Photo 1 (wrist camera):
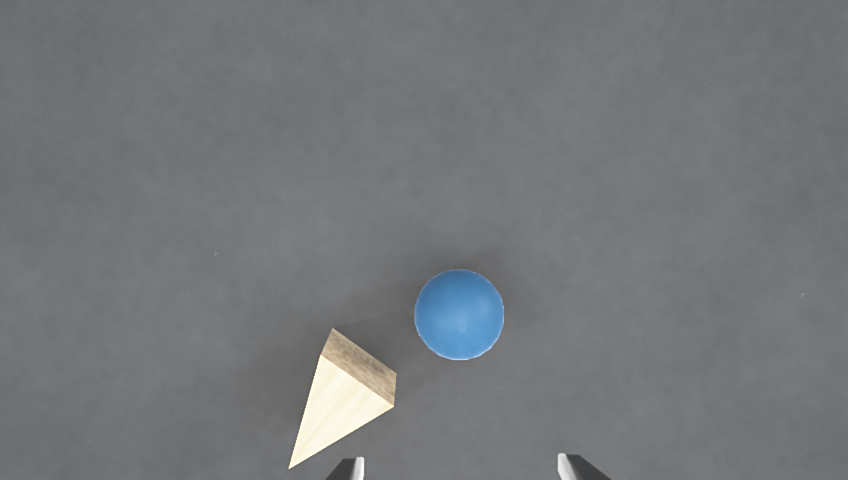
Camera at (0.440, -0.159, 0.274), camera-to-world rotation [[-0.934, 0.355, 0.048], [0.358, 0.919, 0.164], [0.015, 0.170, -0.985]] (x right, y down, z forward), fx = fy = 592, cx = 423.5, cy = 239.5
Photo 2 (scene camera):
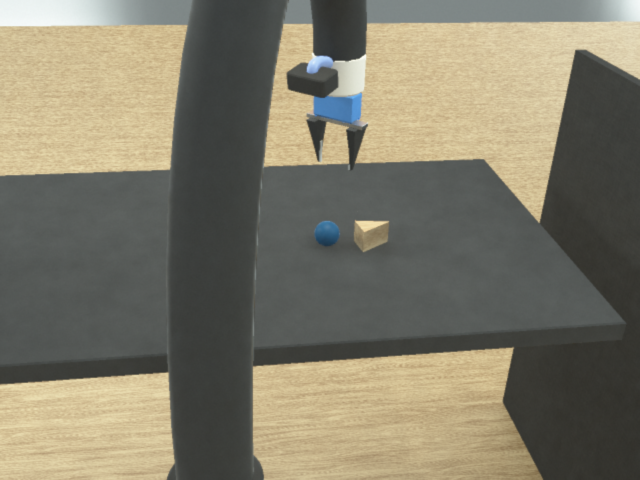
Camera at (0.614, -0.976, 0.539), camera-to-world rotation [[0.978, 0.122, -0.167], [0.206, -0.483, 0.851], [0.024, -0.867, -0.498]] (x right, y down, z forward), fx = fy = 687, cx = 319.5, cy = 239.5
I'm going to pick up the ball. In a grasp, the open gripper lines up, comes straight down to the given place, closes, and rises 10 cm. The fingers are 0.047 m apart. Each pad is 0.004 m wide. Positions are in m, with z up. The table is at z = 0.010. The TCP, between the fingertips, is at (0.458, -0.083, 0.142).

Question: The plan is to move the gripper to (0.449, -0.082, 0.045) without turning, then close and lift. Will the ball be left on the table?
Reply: Yes.
